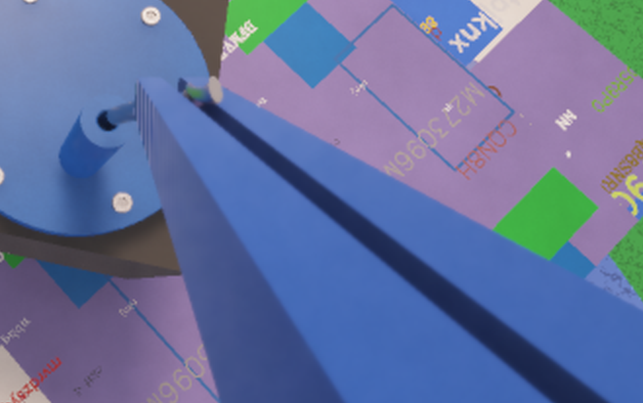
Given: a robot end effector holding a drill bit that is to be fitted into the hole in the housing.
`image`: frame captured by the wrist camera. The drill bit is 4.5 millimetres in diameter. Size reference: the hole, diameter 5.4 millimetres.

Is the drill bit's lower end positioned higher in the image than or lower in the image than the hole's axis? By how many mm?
Lower, 1.1 mm

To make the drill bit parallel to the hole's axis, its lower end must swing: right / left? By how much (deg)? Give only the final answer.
Right, 2.9 degrees

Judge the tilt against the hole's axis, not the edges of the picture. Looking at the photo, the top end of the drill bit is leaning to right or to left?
right

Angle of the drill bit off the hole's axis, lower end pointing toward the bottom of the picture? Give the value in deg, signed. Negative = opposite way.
-9.3

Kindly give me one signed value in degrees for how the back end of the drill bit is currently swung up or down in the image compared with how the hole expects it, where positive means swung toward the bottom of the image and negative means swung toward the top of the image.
+9.3°
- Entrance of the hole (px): [108, 120]
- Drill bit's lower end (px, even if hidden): [115, 115]
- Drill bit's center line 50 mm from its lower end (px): [178, 99]
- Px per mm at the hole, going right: 3.8
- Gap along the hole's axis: 10.4 mm
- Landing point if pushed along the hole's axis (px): [108, 124]
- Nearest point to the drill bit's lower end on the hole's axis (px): [114, 111]
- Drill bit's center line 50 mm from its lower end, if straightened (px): [161, 56]
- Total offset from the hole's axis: 1.1 mm
